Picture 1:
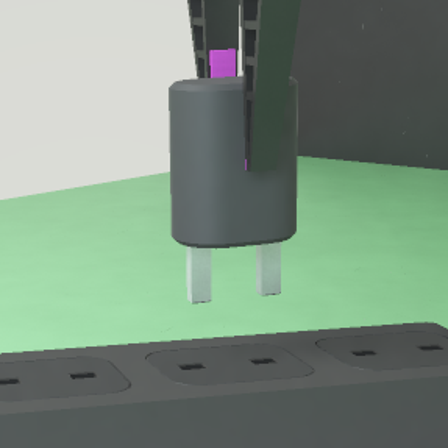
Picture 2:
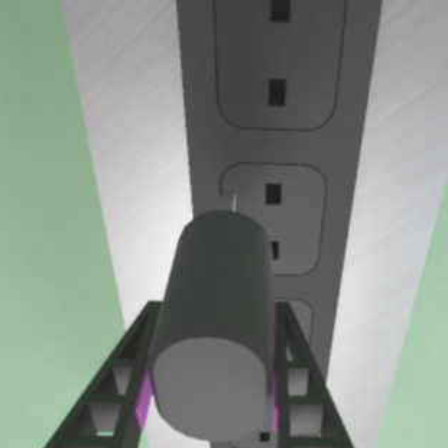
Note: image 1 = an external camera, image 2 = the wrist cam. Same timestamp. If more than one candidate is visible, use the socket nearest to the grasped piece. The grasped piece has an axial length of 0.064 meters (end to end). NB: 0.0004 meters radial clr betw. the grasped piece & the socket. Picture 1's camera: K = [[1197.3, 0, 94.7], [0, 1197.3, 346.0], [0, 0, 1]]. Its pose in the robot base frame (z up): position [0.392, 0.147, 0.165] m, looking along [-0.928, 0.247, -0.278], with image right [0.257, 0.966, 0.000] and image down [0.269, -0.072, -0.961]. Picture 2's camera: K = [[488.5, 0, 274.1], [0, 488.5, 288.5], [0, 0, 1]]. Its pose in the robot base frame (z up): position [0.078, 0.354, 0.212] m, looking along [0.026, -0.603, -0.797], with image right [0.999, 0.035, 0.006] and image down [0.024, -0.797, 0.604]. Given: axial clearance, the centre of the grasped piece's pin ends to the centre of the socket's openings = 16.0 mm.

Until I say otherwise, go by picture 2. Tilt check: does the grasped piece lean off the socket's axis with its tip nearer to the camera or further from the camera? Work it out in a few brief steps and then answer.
If it were straight, the grasped piece would be seen about 31° from end-on
It's seen about 33° from end-on
Its tail end leans 33 - 31 = 2° further from the camera, so its tip points nearer to the camera
Final answer: nearer

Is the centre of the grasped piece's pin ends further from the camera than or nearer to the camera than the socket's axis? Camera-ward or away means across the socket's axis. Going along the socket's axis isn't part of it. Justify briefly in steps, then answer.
Picture 2: tip at (229, 230), socket at (272, 223)
Picture 1: tip at (234, 297), socket at (228, 363)
Let g be the gap along the axis, d the offset away from picture 2's camera, and s the offset to the right in picture 2
s ≈ -13.6 mm
In picture 2 it looks 1.9 mm out along the axis: 0.49 g + 0.87 d + 0.07 s = 1.9
In picture 1 it looks 19.6 mm out along the axis: 0.96 g - 0.09 d - 0.27 s = 19.6
Solving: g = 16.1 mm, d = -5.8 mm
Final answer: nearer

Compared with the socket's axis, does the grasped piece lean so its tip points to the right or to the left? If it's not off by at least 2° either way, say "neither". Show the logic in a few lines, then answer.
Tip at (229, 230)
50 mm back along its center line: (216, 347)
If it were straight, that would be at (215, 341)
The difference has a component of 1.8 px to the right
At about 4.39 px/mm, that's 1.8 / 4.39 = 0.4 mm
Its tail end leans asin(0.4 / 50) = 0° that way
Final answer: neither

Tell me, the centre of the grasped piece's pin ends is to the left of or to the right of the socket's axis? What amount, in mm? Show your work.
Tip at (229, 230), socket at (272, 223)
Gap along the axis ≈ 16.0 mm
Pushed straight in, it lands at (232, 205)
Its miss has a component of 40.1 px to the left
Scale that way ≈ 2.95 px/mm
Offset = 40.1 / 2.95 = 13.6 mm
Final answer: left, 13.6 mm

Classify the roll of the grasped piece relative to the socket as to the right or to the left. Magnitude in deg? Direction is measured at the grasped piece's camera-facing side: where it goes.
left, 1°
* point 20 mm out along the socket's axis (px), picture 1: (230, 296)
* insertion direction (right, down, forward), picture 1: [0.00, 0.96, 0.28]
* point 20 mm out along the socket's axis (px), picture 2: (272, 255)
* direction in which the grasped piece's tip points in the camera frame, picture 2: [-0.01, -0.64, 0.77]
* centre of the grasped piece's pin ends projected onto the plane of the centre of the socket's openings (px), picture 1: (232, 349)

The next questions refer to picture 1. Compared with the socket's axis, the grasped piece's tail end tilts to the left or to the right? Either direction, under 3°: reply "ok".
ok
